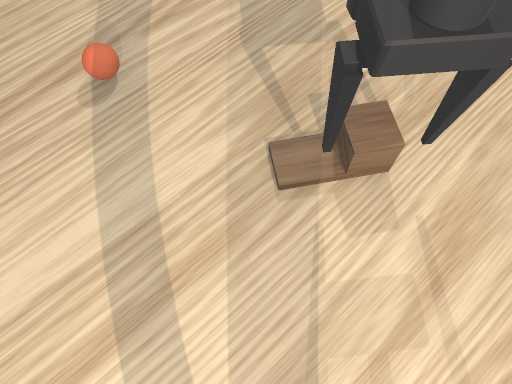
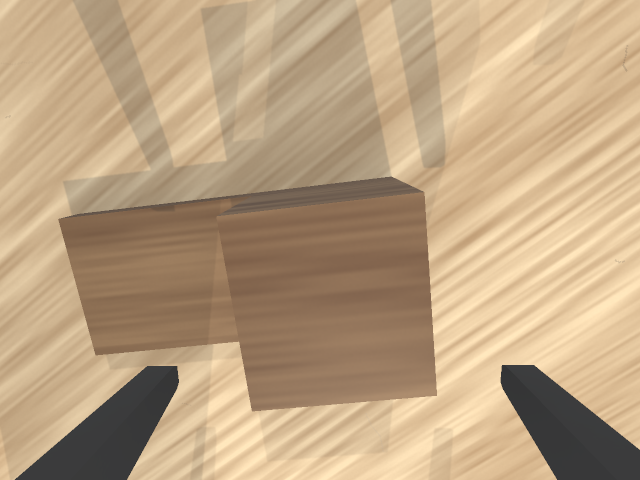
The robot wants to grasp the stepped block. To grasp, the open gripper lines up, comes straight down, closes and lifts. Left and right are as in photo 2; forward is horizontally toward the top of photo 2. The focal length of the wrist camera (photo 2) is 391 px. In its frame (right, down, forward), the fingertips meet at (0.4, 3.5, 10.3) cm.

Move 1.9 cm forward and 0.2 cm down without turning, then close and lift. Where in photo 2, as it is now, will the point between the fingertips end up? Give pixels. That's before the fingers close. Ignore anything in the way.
(336, 303)

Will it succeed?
Yes

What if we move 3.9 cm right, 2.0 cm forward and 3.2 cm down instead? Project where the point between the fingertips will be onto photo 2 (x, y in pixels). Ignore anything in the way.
(454, 266)

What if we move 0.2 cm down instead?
(336, 368)
